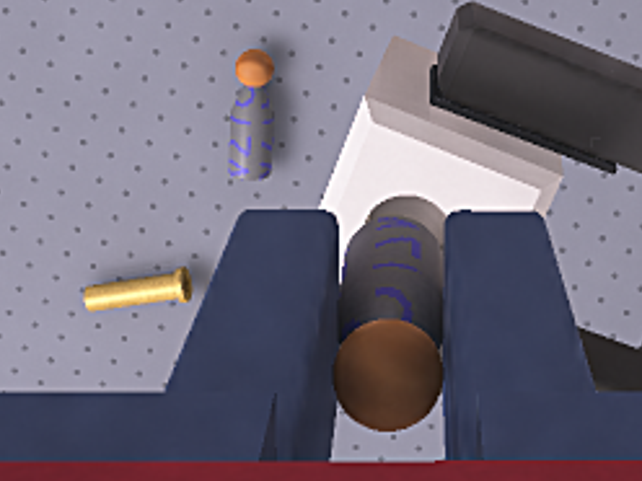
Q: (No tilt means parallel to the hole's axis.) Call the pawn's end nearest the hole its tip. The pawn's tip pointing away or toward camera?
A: away
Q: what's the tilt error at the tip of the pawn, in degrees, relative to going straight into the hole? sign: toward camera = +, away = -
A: -2°
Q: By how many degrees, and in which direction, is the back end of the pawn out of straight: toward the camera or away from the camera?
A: 2°, toward the camera
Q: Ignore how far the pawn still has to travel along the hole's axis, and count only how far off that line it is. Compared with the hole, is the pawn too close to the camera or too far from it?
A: Too close
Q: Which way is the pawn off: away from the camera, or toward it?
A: toward
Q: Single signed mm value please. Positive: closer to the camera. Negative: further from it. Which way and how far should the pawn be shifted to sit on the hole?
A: -5.1
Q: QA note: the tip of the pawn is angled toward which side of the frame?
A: Left
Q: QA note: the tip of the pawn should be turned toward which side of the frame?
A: Right
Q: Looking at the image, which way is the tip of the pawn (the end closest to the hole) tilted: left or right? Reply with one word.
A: left
